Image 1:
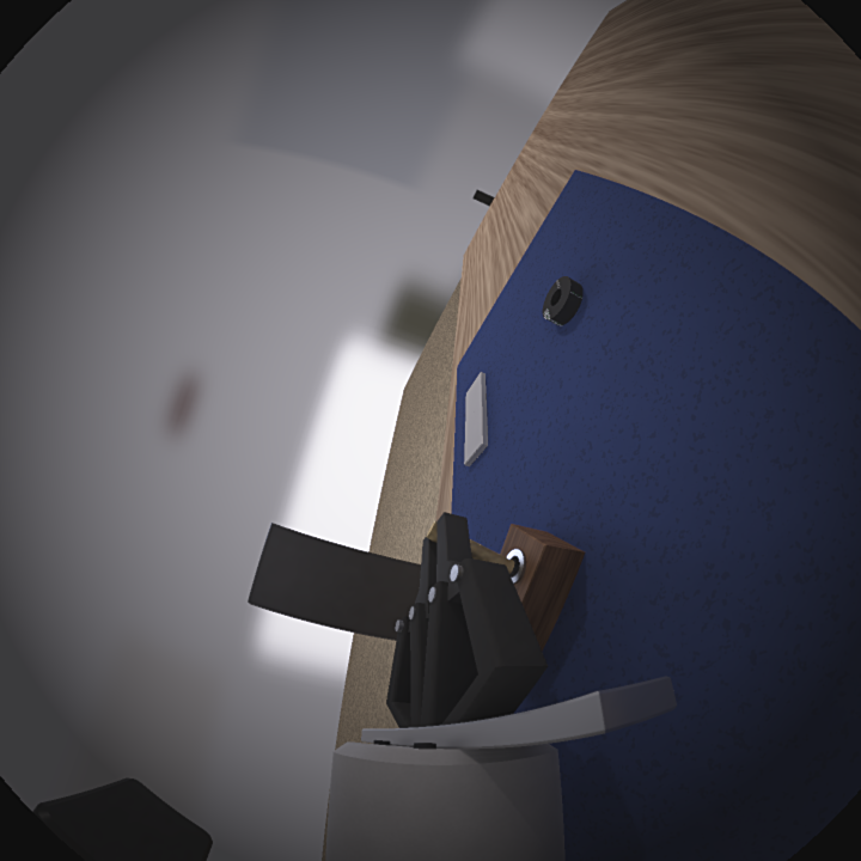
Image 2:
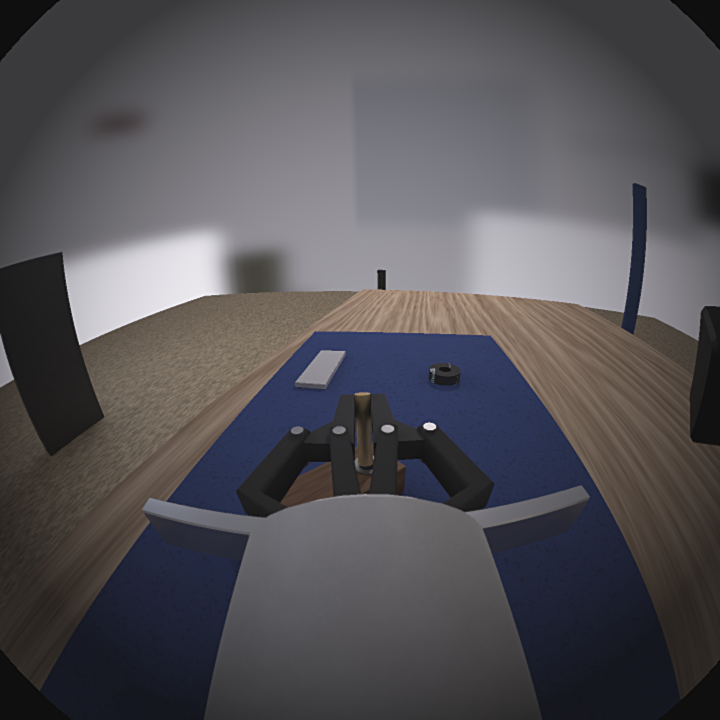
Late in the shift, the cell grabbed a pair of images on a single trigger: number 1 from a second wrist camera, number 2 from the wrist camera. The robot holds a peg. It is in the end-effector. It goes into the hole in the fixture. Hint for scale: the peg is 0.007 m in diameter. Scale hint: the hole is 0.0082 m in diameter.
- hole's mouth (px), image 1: (513, 566)
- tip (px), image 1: (509, 569)
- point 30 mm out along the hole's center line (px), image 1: (440, 551)
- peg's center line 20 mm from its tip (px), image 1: (463, 546)
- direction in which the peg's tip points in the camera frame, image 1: [0.87, 0.49, -0.04]
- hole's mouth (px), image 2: (367, 463)
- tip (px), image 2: (365, 463)
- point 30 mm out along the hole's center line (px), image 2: (366, 411)
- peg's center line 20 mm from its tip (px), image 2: (363, 423)
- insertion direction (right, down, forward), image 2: [0.02, 0.93, 0.37]
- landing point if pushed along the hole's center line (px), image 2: (365, 465)
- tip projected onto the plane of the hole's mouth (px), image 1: (512, 569)
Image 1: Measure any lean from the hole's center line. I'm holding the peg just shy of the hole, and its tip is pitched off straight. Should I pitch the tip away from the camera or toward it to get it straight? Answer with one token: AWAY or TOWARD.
AWAY
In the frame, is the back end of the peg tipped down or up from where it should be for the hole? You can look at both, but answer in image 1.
up
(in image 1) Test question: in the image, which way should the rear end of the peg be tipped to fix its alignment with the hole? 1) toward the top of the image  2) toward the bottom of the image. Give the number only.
2
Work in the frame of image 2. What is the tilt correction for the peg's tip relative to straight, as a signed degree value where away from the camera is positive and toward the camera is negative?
+19°
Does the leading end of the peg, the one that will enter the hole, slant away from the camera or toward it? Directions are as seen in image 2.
toward
